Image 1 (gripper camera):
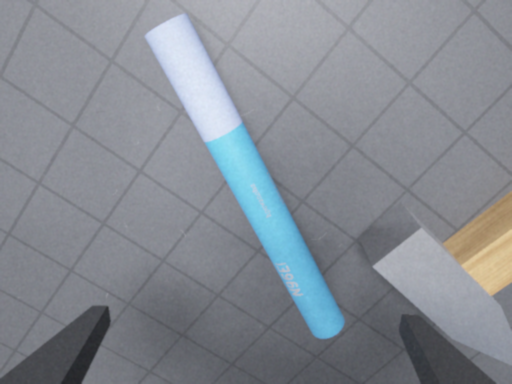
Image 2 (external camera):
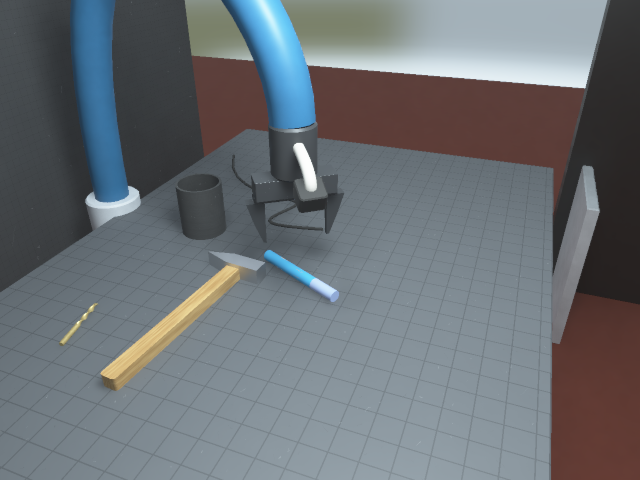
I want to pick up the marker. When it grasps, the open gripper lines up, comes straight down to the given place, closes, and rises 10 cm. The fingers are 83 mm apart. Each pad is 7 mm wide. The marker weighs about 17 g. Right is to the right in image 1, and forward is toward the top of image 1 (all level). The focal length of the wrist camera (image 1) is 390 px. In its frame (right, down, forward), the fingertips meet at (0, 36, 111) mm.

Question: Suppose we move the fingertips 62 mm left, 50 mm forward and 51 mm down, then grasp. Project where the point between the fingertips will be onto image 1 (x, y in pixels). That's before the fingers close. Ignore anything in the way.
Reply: (83, 108)

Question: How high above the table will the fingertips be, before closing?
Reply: 9 mm

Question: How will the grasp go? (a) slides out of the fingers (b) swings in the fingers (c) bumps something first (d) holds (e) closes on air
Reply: c
